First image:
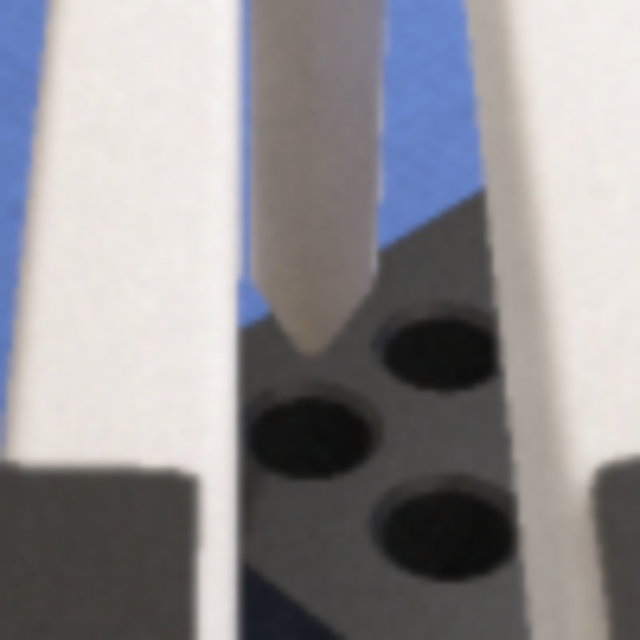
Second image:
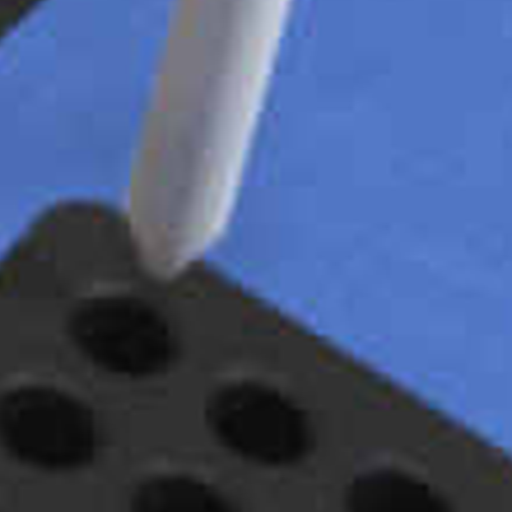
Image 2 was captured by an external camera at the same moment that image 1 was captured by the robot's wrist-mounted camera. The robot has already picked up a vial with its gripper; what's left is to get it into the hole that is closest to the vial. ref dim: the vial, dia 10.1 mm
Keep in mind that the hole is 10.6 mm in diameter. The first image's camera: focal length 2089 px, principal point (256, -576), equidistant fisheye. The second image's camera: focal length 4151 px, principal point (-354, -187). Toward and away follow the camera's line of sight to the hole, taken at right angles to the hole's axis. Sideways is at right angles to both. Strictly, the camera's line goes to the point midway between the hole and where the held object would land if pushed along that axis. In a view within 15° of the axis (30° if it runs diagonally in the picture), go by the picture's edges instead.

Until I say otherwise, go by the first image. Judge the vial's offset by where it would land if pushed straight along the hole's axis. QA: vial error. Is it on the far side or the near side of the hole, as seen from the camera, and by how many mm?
Far side, 1.0 mm

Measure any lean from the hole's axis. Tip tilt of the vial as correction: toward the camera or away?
As correction, the tip should be tilted 7° toward the camera.
